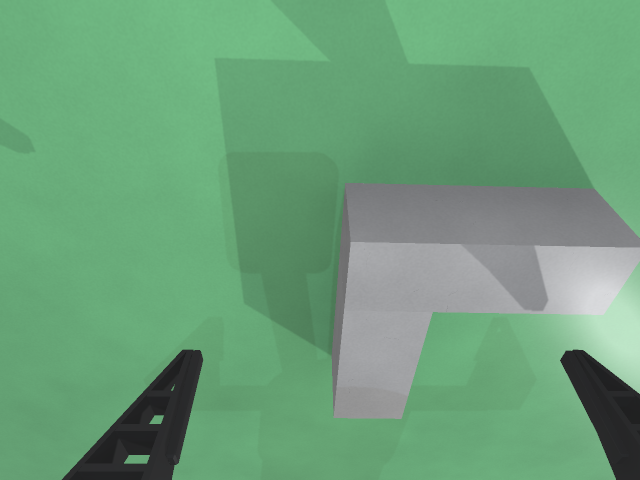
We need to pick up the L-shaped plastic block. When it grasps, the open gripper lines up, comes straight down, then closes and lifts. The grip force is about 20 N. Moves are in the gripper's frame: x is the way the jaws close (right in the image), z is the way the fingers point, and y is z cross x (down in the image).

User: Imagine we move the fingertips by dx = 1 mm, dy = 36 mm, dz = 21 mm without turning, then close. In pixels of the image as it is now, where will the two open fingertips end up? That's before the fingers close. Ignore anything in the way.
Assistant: [234, 365] and [504, 365]

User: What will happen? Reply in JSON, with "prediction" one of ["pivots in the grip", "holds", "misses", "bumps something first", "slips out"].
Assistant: {"prediction": "holds"}
